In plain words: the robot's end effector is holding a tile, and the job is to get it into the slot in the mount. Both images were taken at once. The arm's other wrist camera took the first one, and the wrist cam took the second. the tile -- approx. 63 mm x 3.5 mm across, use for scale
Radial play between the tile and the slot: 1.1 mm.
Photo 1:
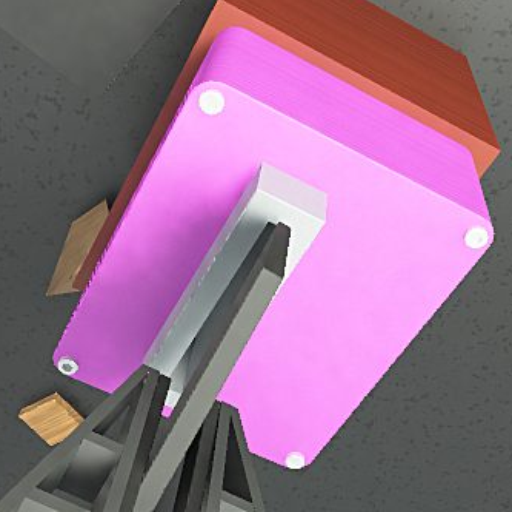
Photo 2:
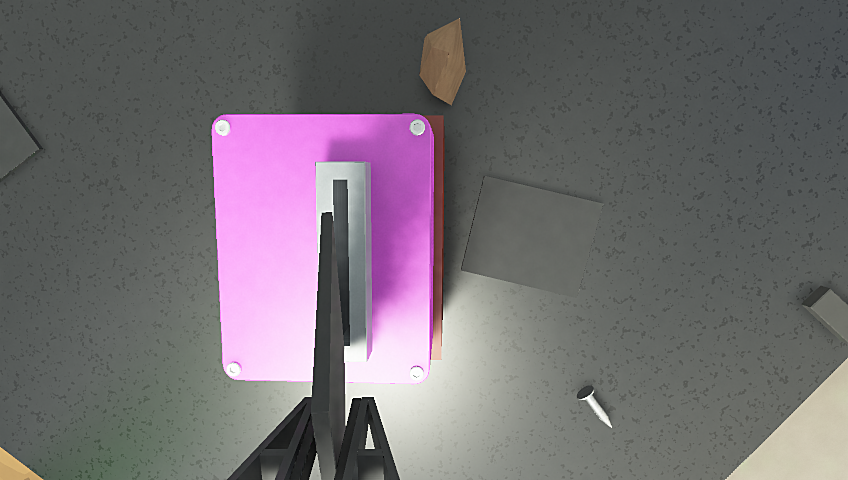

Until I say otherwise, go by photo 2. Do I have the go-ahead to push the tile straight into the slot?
No. Tilt the tile's rear end 11° left and 26° up in the image, pivoting on its leading end. Shift the tile 5.9 mm up in the image. Then push it straight in.
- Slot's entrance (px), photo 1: (221, 313)
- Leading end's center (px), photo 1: (222, 336)
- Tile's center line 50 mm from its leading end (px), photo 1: (192, 402)
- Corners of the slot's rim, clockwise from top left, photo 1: (268, 221), (288, 230), (181, 394), (163, 386)
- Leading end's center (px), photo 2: (334, 287)
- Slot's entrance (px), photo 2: (341, 264)
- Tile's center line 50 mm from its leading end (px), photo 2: (333, 401)
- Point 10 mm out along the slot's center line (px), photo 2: (335, 269)
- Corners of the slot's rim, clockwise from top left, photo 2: (332, 179), (347, 179), (350, 345), (335, 345)
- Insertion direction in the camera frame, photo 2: [0.05, -0.12, 0.99]
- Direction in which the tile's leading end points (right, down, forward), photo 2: [-0.14, -0.55, 0.82]
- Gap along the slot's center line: 14.4 mm
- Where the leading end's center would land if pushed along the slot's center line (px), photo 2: (342, 279)
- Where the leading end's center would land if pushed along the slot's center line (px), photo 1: (230, 298)
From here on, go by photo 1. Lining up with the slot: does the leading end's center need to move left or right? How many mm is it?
Left, 1.4 mm
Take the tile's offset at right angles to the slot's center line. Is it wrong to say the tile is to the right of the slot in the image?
No
